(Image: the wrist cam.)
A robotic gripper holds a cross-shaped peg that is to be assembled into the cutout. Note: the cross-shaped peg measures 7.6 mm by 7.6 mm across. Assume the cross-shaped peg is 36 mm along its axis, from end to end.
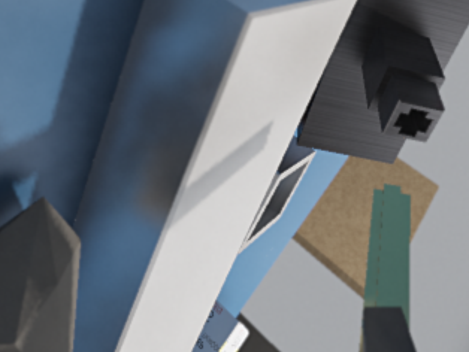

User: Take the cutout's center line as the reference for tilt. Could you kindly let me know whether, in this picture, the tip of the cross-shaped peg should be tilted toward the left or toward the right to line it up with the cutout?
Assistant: The tip should be tilted toward the left.

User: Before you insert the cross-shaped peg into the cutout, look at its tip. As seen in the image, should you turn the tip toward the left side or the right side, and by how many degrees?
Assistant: The left side, 10 degrees

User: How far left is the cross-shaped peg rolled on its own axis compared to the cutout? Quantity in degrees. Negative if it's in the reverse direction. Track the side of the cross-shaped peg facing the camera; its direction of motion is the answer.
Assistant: 16

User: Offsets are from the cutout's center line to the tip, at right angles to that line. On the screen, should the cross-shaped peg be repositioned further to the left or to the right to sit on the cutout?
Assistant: It should be repositioned further to the right.

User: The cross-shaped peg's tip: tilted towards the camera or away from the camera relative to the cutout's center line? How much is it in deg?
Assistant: 5 deg away

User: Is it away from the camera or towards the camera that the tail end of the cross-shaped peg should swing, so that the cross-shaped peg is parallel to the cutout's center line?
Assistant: Away

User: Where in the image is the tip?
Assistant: [391, 197]

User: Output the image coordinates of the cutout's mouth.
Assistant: [413, 123]

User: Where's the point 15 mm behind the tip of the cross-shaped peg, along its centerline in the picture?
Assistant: [387, 266]

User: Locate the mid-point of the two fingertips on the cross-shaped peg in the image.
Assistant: [378, 337]

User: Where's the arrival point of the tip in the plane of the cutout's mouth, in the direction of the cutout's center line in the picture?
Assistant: [378, 126]

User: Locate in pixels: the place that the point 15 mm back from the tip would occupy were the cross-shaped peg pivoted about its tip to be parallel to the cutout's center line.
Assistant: [403, 270]
